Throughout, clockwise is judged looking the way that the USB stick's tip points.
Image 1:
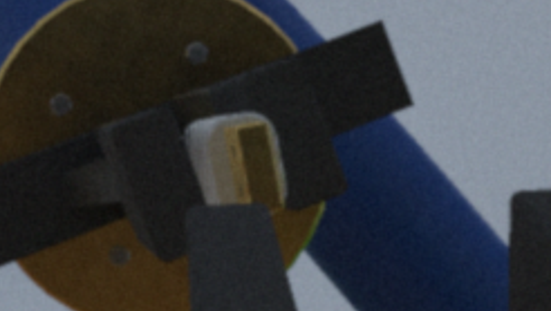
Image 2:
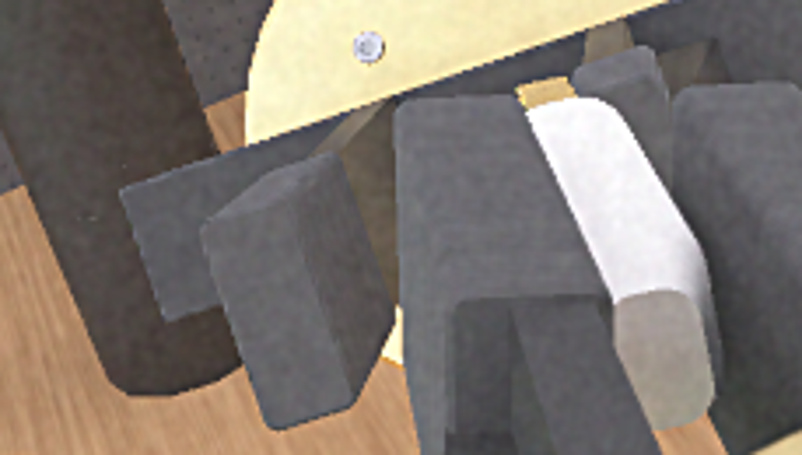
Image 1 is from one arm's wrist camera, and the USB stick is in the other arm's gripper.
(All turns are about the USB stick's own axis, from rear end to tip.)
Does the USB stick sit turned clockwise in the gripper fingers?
No
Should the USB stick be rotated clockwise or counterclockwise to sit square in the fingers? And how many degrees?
Clockwise, 10 degrees
